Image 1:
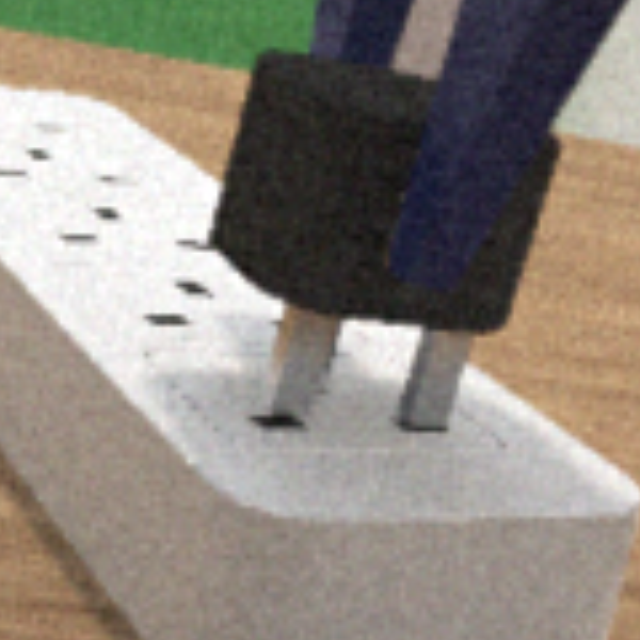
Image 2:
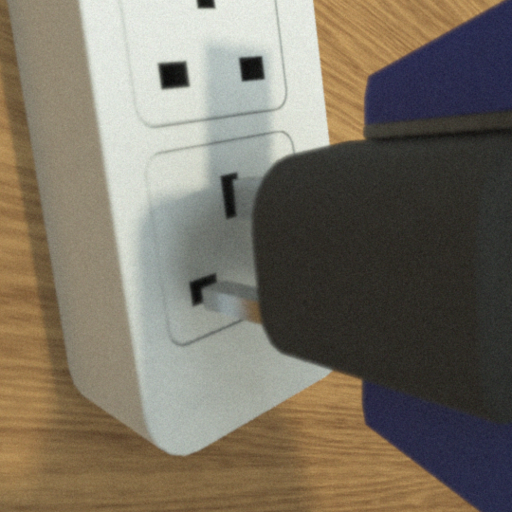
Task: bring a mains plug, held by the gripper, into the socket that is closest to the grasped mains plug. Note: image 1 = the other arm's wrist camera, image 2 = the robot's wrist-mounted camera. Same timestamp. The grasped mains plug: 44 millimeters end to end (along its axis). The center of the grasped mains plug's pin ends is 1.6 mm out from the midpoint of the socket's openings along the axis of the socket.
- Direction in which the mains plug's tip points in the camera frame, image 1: [-0.27, 0.93, 0.25]
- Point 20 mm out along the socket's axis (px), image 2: (330, 237)
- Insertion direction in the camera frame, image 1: [-0.19, 0.95, 0.25]
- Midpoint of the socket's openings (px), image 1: (321, 399)

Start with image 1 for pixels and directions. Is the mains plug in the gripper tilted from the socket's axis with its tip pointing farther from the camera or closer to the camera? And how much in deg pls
0°

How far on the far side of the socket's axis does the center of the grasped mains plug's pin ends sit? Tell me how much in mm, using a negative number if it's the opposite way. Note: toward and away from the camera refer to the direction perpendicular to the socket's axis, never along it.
-0.5

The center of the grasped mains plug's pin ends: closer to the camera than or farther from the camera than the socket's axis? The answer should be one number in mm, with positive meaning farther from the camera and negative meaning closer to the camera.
-0.5
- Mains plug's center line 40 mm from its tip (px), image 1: (402, 124)

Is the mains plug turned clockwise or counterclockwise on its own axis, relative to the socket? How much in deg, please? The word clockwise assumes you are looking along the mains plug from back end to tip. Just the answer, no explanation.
0°

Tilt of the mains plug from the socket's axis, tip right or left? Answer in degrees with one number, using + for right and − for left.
-5

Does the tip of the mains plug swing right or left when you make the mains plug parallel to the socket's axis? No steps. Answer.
Right
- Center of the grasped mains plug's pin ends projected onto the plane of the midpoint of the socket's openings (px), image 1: (322, 400)
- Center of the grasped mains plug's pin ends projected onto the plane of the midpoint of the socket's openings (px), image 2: (236, 233)
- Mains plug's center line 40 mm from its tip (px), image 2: (499, 260)
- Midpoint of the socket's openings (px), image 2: (236, 231)
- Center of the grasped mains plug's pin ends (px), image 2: (242, 233)
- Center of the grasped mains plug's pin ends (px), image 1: (324, 390)
